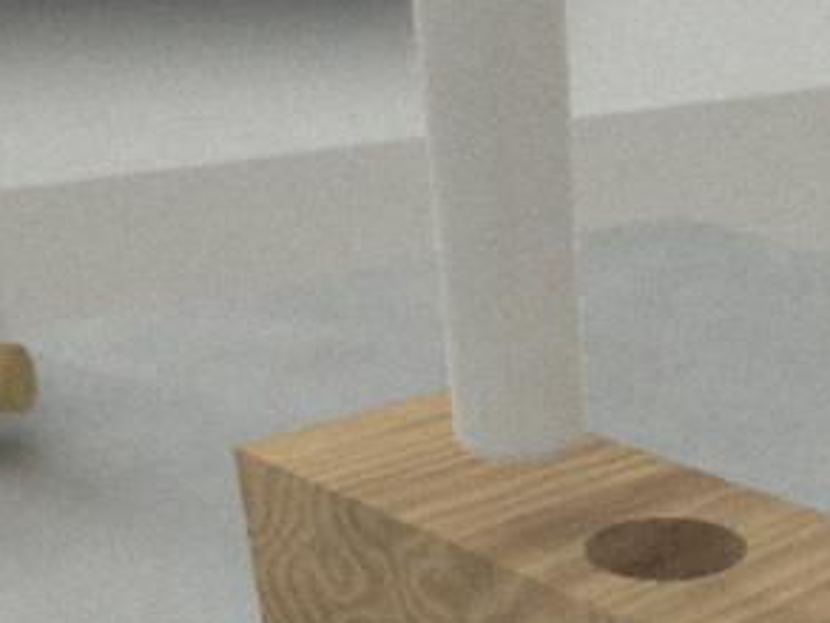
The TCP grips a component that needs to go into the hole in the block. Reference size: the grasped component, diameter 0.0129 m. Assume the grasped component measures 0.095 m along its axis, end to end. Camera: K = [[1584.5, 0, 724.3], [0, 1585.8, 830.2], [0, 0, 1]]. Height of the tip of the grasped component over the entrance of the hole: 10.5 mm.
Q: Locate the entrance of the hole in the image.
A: [665, 547]
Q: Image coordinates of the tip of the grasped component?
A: [521, 440]
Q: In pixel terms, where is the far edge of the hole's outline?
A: [661, 517]
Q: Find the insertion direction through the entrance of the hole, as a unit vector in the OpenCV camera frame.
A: [-0.01, 0.84, 0.54]
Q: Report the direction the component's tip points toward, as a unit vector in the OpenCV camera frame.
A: [0.00, 0.83, 0.56]
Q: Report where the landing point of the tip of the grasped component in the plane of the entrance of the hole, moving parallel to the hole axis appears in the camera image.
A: [528, 540]
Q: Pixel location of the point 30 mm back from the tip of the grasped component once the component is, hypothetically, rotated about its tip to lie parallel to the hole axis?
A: [500, 109]
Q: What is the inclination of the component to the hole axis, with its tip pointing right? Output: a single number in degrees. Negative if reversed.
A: 0
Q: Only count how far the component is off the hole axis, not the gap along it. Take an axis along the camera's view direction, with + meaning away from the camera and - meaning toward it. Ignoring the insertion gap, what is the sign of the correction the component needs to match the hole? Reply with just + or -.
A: -
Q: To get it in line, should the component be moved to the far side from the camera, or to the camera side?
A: To the camera side, 3 mm.
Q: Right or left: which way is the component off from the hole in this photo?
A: It's off to the left.
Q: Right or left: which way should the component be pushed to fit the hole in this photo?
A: It should be pushed to the right.
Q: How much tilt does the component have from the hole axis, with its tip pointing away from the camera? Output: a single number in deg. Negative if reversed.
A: +1
